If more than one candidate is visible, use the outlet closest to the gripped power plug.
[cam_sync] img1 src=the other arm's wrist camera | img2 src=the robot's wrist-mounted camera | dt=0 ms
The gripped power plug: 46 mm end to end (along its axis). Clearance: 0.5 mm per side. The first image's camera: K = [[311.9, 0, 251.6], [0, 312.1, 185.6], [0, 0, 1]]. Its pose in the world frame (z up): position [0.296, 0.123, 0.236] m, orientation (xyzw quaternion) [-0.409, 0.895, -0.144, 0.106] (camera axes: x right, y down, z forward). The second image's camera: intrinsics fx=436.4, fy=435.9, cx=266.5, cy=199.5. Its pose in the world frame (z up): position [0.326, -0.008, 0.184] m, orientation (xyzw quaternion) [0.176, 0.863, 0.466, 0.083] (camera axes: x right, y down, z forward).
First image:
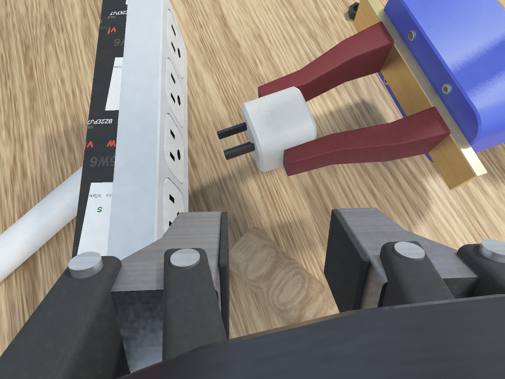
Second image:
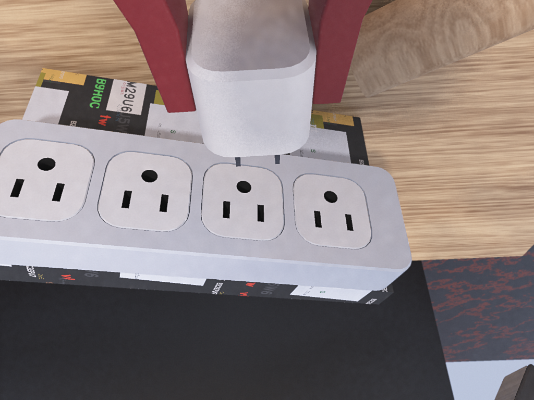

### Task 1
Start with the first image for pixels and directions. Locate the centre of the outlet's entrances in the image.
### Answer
[175, 149]
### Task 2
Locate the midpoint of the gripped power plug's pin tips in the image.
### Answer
[222, 150]
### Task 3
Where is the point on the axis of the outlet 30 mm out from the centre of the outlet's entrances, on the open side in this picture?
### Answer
[232, 143]
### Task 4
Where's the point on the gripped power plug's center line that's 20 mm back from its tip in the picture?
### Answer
[258, 138]
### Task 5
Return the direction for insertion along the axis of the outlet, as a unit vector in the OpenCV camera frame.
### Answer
[-0.99, 0.10, 0.04]
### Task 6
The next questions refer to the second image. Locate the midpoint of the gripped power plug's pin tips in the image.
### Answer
[256, 146]
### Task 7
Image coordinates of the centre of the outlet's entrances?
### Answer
[243, 199]
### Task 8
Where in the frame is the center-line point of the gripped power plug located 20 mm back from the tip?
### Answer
[254, 102]
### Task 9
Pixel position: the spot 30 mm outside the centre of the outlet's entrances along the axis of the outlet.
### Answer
[261, 148]
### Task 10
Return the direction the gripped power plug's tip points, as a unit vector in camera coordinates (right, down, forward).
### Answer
[0.02, 0.55, 0.84]
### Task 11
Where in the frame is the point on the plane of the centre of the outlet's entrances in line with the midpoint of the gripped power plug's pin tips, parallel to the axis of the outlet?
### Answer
[243, 186]
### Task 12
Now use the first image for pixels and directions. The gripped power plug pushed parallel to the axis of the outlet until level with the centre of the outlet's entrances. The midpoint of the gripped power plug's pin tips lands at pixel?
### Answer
[178, 154]
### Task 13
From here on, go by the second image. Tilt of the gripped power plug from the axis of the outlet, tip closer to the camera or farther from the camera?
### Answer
farther
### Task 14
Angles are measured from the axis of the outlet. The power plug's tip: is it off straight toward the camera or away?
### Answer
Away, by 4°.
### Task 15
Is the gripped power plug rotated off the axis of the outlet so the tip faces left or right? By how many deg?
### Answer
14° right
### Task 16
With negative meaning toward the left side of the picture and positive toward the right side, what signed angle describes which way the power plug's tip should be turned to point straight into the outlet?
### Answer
-14°
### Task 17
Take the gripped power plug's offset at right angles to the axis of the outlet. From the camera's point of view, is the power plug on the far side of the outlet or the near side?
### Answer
The far side
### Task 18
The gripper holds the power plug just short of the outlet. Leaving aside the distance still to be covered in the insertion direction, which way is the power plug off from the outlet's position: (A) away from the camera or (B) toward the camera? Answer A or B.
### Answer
A
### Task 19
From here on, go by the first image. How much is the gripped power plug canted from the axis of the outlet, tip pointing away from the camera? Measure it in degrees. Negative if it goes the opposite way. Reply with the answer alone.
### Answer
-7
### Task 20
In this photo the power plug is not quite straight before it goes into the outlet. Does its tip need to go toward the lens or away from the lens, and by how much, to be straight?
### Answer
Away from the lens, 7°
